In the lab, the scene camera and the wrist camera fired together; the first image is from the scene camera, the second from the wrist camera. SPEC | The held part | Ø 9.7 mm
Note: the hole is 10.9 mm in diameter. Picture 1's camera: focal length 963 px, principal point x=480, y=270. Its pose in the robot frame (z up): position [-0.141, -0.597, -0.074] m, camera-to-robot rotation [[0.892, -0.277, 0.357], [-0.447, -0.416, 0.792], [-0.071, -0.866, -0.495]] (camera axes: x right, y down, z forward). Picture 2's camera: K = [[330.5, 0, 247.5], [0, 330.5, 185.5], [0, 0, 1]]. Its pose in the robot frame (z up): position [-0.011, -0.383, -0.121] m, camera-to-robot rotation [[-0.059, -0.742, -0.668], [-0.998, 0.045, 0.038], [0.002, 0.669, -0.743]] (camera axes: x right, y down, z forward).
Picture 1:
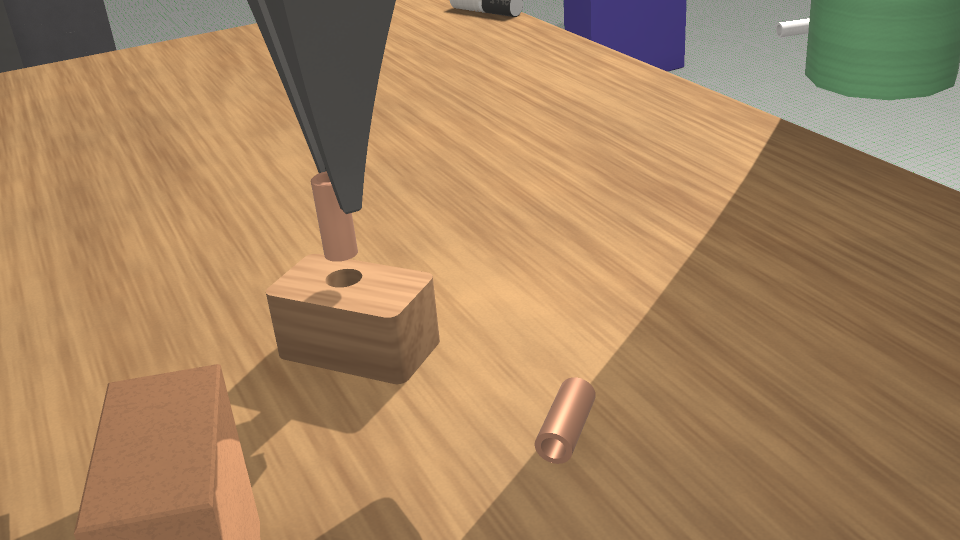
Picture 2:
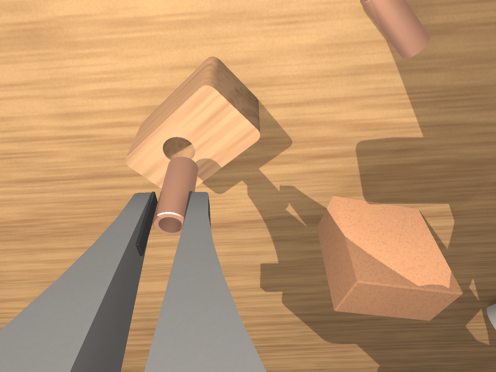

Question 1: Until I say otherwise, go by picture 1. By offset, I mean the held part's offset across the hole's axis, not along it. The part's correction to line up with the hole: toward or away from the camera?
Away

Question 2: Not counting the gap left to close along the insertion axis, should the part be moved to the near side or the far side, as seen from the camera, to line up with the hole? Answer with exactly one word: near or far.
far

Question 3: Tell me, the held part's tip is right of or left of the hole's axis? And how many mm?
0 mm

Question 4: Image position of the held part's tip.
x=341, y=253

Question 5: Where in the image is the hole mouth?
x=343, y=277

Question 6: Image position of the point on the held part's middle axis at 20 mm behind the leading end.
x=330, y=190

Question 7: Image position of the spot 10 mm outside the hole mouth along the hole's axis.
x=338, y=248

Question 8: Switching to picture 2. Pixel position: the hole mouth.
x=178, y=150

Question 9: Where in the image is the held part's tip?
x=183, y=168

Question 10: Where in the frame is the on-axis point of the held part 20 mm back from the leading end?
x=172, y=214

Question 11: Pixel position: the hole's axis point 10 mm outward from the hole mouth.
x=174, y=168

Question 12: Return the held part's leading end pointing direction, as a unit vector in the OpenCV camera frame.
[0.00, -0.68, 0.74]

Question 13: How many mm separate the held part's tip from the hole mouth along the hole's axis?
10 mm

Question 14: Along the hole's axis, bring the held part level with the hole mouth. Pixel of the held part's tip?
x=187, y=150

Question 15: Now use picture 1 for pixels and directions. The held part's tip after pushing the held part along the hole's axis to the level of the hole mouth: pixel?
x=345, y=282

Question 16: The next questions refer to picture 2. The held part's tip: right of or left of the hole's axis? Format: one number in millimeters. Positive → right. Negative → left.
3
